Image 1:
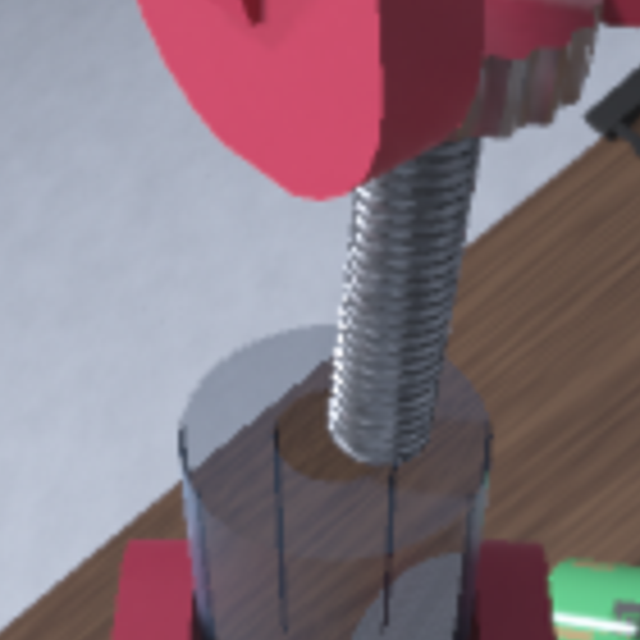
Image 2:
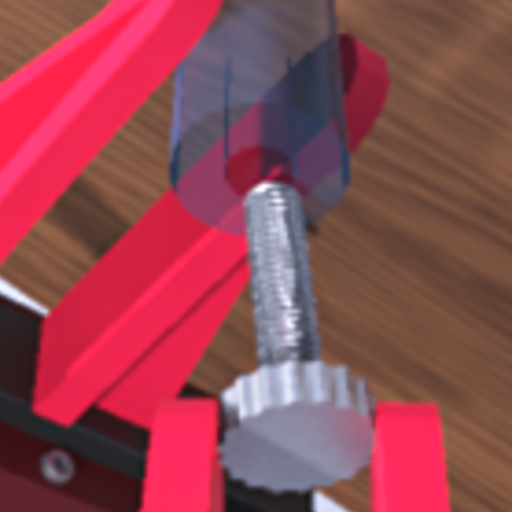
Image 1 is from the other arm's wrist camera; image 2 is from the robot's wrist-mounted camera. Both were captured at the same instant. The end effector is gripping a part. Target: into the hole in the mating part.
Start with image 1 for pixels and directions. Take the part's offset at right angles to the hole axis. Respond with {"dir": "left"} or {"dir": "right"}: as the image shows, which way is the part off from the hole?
{"dir": "right"}
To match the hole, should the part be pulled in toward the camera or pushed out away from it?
Pushed out
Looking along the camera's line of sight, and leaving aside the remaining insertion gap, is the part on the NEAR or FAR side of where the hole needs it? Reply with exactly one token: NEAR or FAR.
NEAR
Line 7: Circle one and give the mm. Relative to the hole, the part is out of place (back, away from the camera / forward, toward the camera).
Forward, toward the camera, 1.1 mm
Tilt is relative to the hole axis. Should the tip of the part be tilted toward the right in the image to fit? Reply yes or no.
yes
